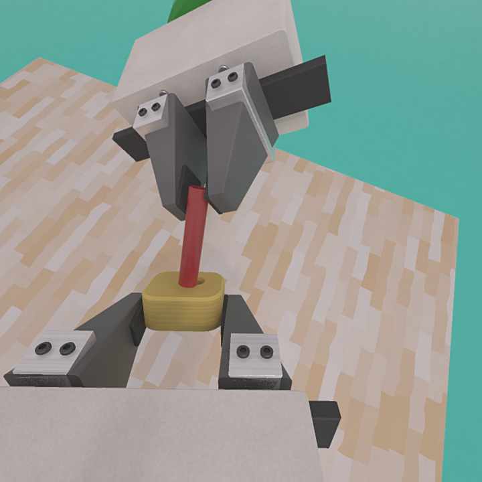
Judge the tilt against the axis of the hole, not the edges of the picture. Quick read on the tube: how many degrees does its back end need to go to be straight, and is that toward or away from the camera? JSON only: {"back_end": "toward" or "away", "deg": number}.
{"back_end": "away", "deg": 3.1}

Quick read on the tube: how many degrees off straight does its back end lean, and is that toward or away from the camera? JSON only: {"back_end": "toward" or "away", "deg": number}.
{"back_end": "toward", "deg": 3.1}

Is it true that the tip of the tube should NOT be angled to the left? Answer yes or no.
yes

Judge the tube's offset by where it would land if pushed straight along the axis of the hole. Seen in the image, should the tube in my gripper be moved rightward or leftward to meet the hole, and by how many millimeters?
Rightward, 4 mm

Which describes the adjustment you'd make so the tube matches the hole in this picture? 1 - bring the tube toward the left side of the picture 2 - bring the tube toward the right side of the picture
2

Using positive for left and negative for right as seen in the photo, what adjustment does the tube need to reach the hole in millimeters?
-4 mm

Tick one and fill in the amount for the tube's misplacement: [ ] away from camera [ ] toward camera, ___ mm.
Toward camera, 6 mm

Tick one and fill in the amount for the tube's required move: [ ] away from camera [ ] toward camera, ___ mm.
Away from camera, 6 mm

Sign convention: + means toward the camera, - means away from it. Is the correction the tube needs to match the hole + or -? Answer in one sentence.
The correction is -.
